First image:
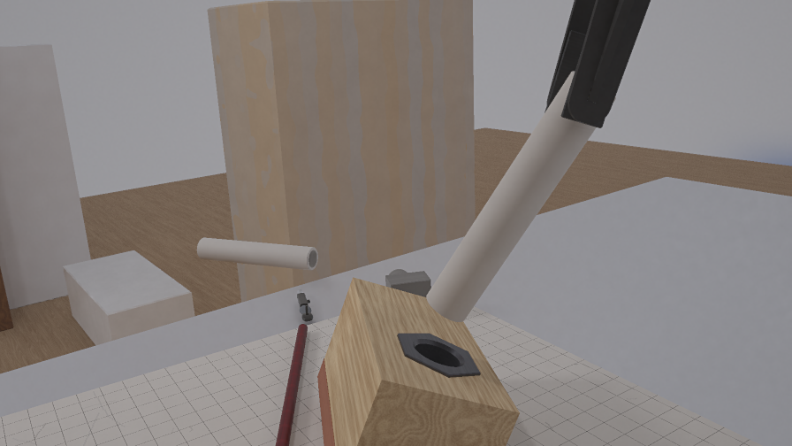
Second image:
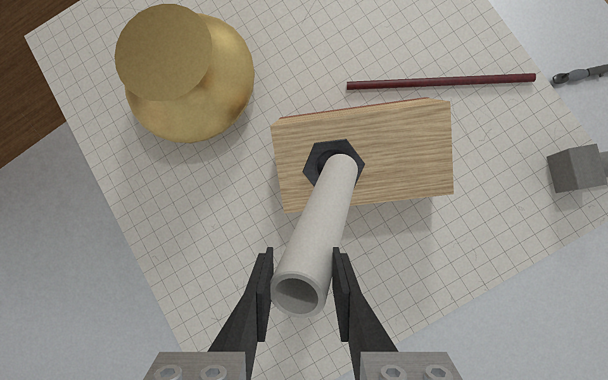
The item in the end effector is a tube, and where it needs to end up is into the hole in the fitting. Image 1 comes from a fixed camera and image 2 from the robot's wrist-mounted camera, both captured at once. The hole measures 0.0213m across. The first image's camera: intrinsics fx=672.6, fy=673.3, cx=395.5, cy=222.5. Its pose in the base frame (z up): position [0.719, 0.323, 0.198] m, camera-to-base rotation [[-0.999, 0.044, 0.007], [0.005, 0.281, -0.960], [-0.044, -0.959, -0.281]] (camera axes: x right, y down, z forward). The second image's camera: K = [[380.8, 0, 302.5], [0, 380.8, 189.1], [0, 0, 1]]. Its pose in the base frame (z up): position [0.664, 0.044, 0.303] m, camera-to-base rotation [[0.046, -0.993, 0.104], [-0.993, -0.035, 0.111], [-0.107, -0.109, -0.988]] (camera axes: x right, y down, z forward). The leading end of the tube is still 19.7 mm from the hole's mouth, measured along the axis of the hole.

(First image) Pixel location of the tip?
[445, 307]
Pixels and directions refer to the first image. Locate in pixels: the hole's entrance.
[438, 352]
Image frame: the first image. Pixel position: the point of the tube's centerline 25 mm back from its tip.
[475, 262]
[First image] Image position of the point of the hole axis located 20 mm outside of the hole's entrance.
[454, 312]
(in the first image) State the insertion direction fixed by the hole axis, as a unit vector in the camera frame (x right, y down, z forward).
[-0.33, 0.92, 0.21]
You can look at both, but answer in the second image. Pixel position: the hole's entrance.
[333, 168]
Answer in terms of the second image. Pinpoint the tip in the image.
[341, 169]
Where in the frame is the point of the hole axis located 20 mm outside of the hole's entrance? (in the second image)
[334, 175]
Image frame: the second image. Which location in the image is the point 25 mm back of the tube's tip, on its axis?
[334, 187]
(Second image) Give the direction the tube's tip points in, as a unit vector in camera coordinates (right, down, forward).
[0.22, -0.42, 0.88]
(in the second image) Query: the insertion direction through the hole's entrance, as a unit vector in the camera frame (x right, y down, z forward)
[0.06, -0.27, 0.96]
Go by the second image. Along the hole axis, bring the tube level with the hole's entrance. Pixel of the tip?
[339, 162]
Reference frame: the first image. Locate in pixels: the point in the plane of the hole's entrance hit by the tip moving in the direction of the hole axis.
[430, 346]
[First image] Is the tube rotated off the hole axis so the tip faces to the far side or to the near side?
Far side
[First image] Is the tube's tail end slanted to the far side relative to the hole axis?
No
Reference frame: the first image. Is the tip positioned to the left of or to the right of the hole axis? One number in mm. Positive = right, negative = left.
-4
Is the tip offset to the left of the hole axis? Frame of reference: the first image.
Yes
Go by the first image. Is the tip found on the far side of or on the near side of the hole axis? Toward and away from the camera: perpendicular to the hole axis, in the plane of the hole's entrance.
Far side
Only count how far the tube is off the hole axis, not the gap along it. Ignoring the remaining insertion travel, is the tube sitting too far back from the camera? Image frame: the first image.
Yes.
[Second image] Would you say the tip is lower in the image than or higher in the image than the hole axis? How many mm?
Higher, 4 mm
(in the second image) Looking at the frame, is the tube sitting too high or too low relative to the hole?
Too high
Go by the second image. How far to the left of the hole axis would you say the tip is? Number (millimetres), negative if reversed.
-4
